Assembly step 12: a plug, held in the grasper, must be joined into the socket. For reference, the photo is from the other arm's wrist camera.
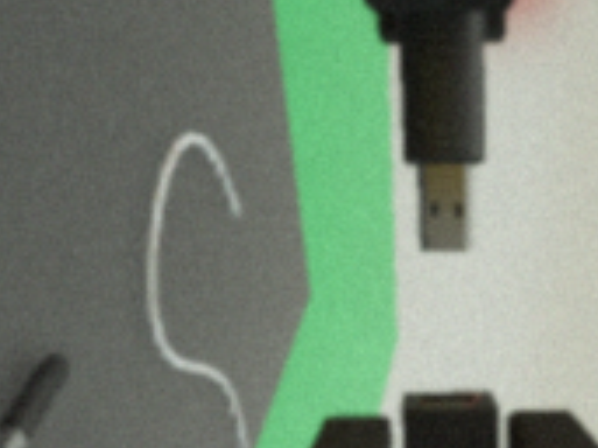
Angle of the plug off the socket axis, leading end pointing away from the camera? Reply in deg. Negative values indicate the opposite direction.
0

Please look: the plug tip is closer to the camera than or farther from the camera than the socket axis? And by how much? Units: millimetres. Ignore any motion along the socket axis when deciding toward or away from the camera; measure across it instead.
Unclear from this view: probably between 4.0 mm closer and 8.0 mm farther. A closer look or another angle would help.

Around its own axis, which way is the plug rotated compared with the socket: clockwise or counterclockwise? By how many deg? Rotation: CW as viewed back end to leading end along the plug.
Hard to tell from this view: probably between 13° clockwise and 17° counterclockwise. A closer look or another angle would help.

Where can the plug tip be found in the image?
(446, 251)

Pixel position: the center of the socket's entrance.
(448, 398)

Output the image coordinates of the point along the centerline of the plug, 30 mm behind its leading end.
(440, 27)

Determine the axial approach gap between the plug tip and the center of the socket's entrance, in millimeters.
21.7 mm

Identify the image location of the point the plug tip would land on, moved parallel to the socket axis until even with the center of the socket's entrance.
(450, 398)

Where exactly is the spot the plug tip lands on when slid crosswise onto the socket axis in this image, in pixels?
(445, 251)
